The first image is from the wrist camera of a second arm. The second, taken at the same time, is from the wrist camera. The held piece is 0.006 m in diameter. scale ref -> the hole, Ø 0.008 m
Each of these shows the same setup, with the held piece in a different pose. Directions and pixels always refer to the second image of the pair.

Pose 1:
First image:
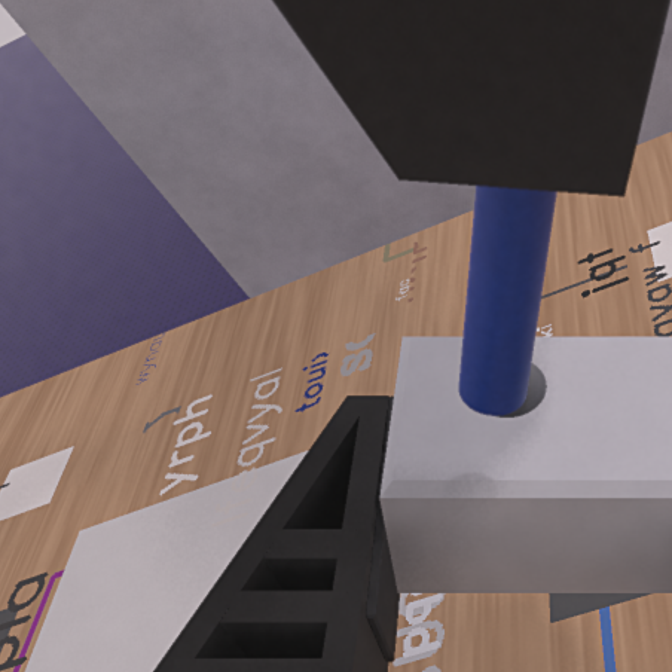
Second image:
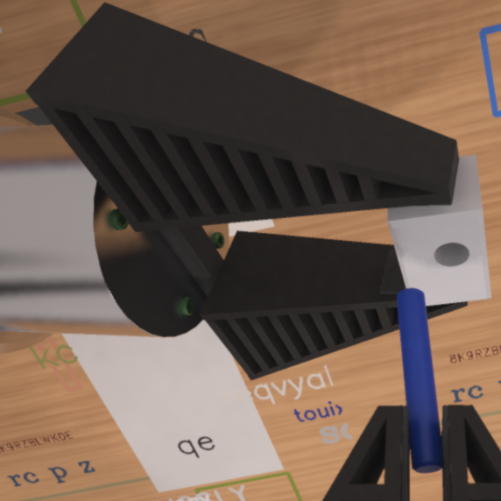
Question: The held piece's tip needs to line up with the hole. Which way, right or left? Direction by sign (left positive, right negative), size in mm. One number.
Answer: -9.5
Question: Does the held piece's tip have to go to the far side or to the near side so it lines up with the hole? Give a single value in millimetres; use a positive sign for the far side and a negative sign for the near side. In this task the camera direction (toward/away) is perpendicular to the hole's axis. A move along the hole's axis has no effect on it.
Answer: -0.2
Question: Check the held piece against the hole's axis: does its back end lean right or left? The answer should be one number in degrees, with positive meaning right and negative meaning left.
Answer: 4
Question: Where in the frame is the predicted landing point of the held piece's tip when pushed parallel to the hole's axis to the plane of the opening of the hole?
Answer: x=409, y=257

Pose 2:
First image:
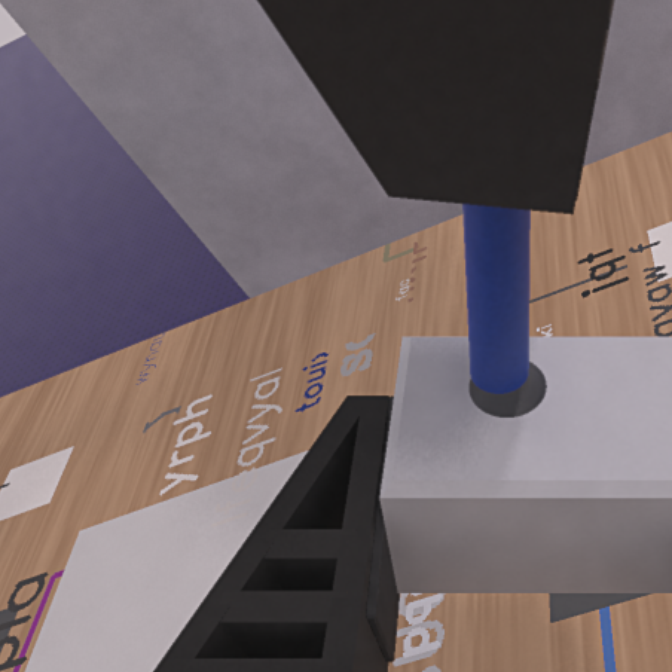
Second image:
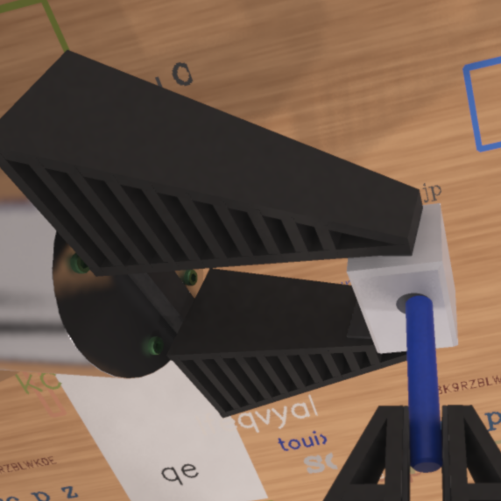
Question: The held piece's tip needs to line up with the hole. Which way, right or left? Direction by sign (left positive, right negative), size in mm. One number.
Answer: 1.1
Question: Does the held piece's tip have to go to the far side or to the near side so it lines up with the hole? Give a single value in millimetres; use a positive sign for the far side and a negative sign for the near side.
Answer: 1.1
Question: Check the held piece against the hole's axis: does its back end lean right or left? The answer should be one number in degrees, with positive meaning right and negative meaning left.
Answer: 2
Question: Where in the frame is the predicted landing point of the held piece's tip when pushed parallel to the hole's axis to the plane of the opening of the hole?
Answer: x=419, y=301
